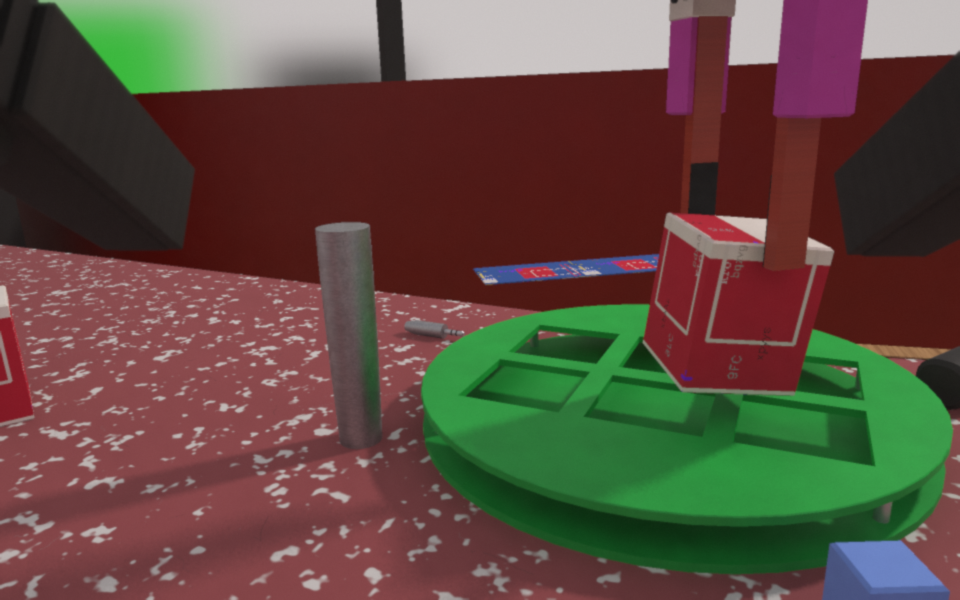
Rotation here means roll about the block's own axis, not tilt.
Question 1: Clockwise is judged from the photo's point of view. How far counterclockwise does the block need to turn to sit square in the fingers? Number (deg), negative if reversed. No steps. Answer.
9.7
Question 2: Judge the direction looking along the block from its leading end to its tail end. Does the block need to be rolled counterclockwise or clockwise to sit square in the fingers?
clockwise
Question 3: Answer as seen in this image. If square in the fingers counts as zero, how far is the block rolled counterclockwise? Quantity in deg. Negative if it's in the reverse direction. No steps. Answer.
-9.7
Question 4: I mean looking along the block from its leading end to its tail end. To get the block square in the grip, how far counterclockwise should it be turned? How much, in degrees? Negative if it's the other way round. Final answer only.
-9.7
